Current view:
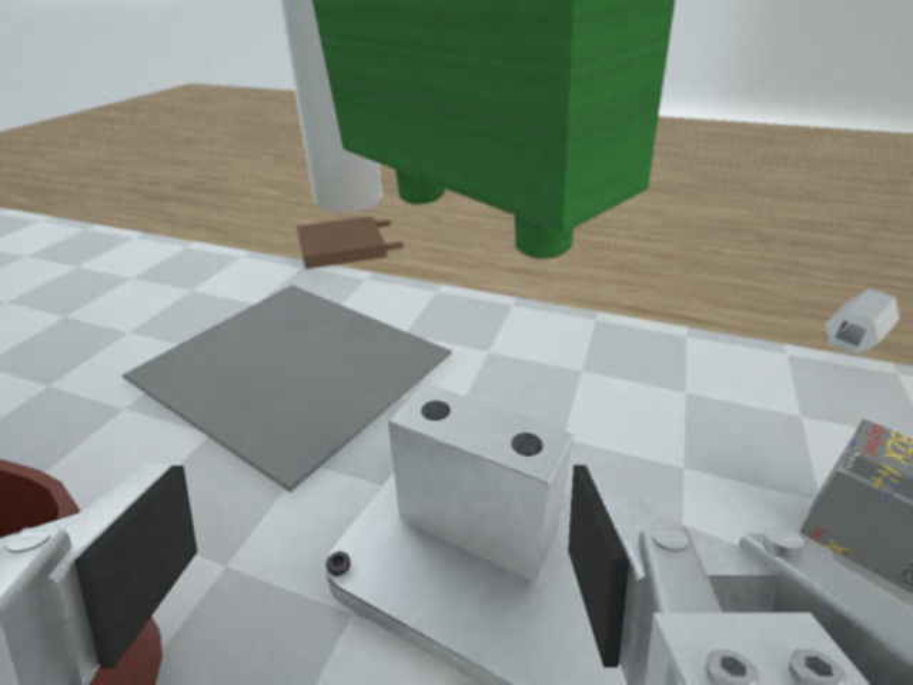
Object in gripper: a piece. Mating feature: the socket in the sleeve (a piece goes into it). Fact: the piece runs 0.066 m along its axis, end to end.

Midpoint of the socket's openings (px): (479, 426)
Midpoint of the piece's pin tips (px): (476, 219)
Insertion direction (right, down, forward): [0.01, 0.81, 0.59]
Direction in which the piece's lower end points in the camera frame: [0.08, 0.79, 0.61]
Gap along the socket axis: 68.3 mm
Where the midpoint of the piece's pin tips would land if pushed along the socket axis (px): (472, 506)

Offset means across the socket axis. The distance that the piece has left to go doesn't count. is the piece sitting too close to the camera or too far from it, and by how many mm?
too close to the camera, 25.2 mm

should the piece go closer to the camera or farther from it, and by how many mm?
farther from the camera, 25.2 mm

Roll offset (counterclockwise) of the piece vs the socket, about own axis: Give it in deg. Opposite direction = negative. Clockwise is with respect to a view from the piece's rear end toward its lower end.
-22

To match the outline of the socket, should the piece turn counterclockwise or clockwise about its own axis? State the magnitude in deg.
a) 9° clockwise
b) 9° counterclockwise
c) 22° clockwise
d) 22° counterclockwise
d

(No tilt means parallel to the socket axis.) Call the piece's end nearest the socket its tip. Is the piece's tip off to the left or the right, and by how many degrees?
The right, 4°

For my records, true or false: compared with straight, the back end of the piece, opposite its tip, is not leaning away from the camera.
True

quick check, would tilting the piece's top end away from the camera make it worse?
no
